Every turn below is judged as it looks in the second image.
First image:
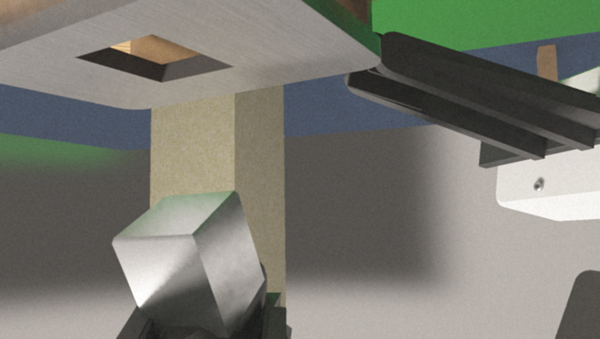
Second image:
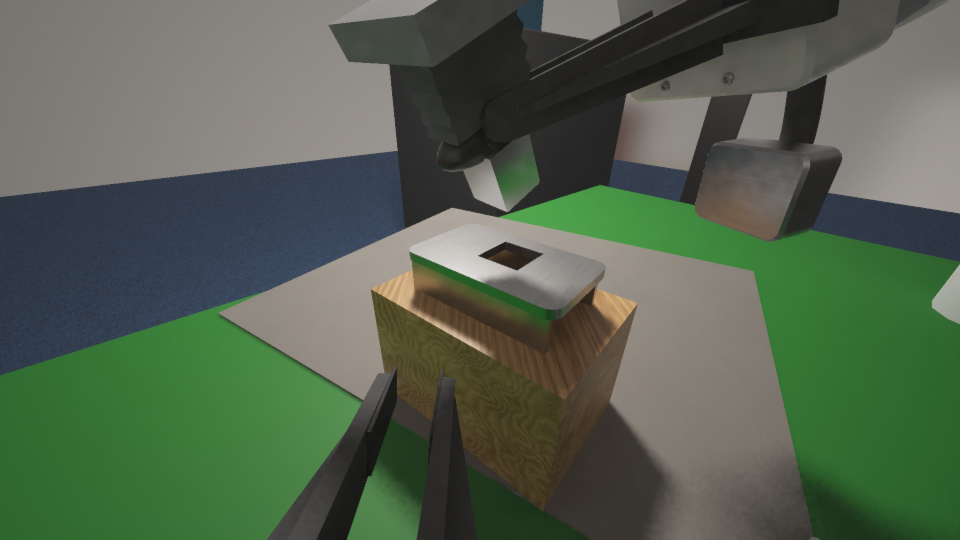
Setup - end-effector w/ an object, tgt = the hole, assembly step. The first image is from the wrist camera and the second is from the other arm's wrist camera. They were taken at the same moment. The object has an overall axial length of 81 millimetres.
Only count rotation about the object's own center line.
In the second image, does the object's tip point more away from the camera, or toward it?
away

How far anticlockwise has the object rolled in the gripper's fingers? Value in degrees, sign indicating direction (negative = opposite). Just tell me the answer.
19
